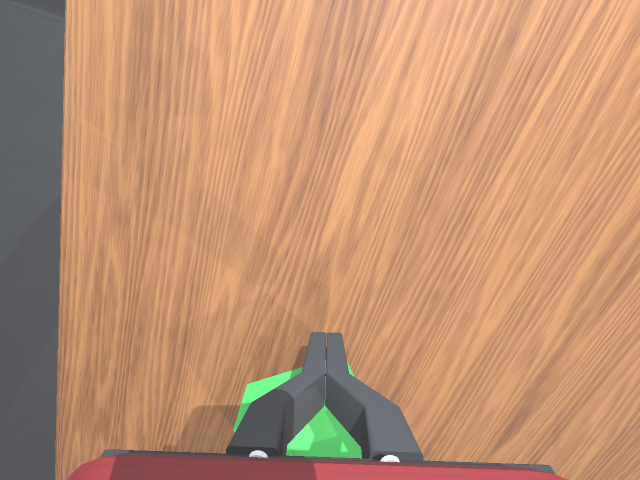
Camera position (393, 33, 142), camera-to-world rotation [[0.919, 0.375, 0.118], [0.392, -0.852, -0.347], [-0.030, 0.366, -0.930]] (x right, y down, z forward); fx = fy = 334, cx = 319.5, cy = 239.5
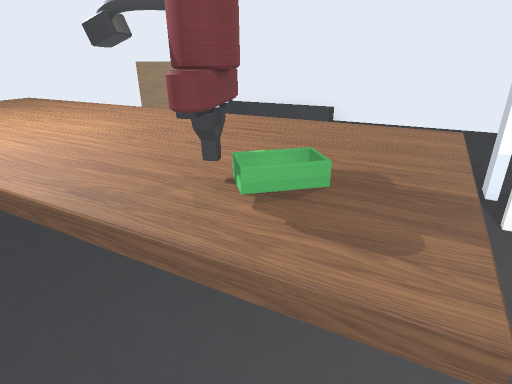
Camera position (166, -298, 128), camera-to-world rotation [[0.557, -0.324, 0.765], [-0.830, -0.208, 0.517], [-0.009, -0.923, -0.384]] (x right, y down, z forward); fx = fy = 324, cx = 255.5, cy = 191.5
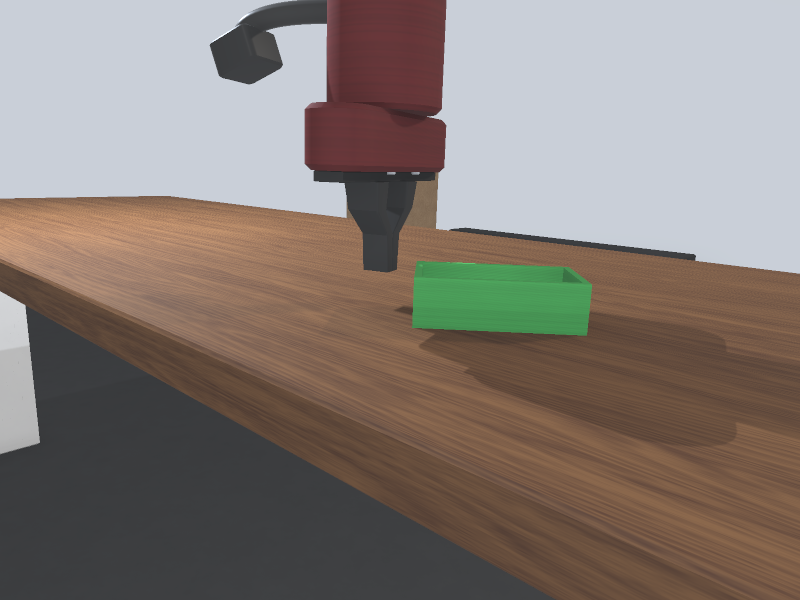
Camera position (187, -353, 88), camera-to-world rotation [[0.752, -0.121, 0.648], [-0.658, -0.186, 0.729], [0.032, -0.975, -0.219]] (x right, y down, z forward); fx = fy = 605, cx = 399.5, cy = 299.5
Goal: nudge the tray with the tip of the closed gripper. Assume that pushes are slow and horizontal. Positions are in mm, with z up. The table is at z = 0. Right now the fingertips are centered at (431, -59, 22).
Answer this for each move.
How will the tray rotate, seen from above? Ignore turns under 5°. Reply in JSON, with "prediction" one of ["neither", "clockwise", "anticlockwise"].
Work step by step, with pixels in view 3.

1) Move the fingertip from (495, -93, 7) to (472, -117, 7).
Center of mass: (495, 301)
Path: (486, 290) to (490, 301)
Looking along the push, its line passes 1 mm right of the center of mass.
That leaves almost no lever to turn it.
Answer: {"prediction": "neither"}
